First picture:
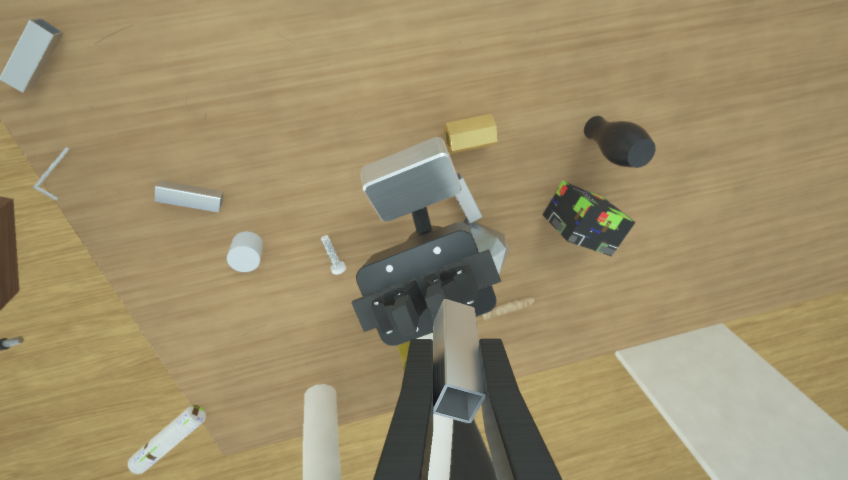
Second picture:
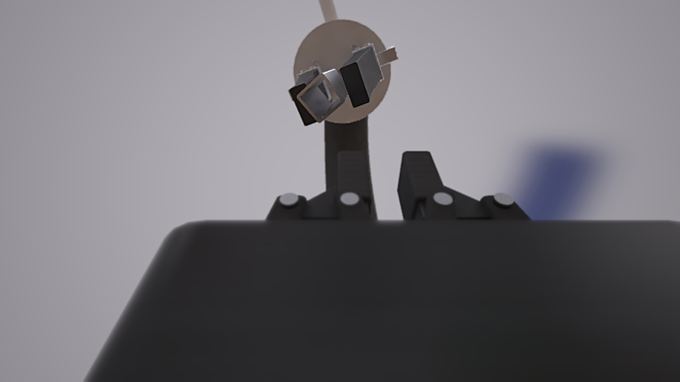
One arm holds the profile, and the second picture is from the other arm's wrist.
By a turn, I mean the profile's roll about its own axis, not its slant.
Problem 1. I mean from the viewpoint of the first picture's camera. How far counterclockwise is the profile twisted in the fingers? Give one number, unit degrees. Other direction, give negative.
-20

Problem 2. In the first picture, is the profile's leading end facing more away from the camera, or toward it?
Away
